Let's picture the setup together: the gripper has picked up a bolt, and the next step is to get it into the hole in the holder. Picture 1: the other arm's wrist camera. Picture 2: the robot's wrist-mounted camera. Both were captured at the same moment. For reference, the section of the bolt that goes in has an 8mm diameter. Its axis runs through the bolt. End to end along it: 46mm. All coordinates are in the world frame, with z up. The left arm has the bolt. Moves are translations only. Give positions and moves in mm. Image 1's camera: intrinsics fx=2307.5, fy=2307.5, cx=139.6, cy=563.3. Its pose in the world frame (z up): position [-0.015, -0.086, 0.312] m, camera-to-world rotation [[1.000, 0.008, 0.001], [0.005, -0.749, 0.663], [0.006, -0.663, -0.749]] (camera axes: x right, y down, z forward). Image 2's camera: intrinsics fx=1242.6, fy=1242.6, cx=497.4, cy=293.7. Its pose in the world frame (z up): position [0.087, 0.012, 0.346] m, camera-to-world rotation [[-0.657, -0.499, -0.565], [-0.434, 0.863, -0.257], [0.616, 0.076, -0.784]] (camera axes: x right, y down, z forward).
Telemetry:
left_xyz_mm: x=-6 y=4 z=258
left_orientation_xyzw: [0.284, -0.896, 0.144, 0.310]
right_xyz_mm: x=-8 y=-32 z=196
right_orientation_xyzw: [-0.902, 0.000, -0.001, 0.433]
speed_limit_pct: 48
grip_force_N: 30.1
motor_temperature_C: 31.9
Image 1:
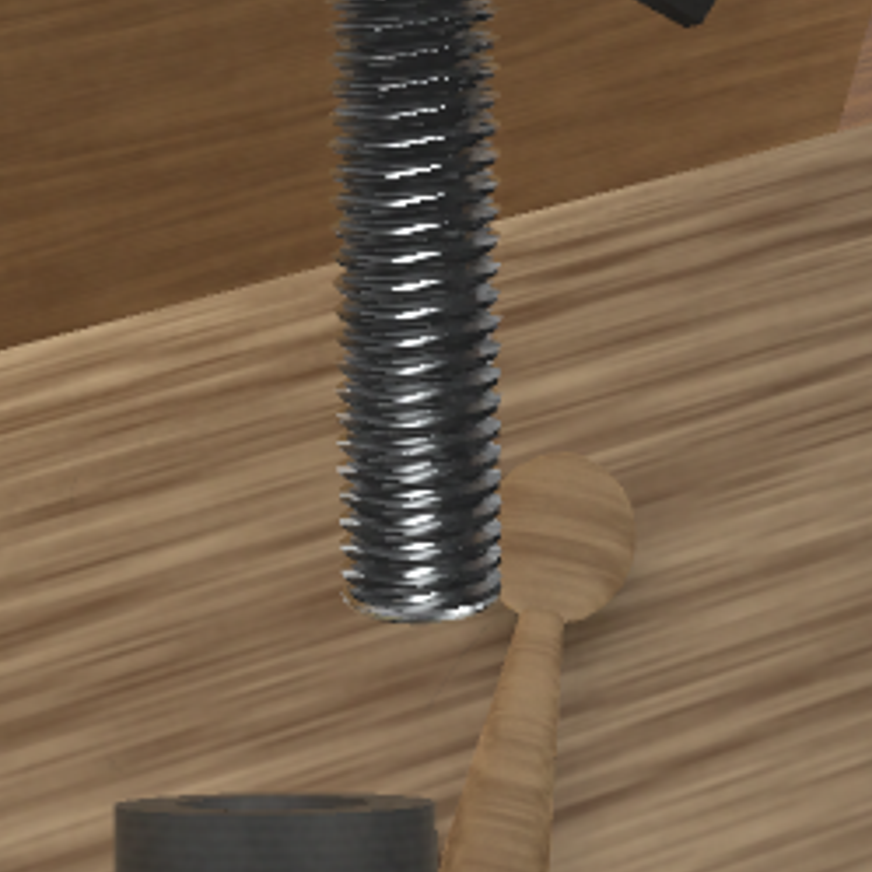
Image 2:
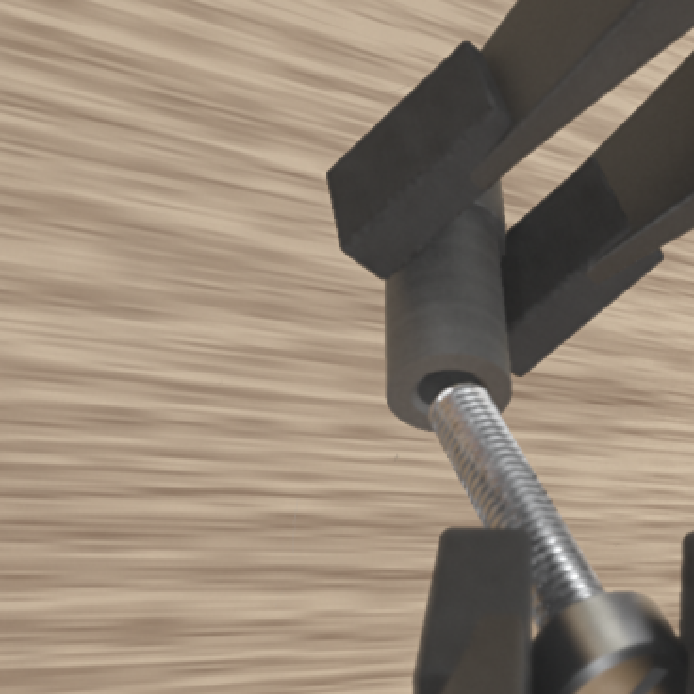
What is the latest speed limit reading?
48%
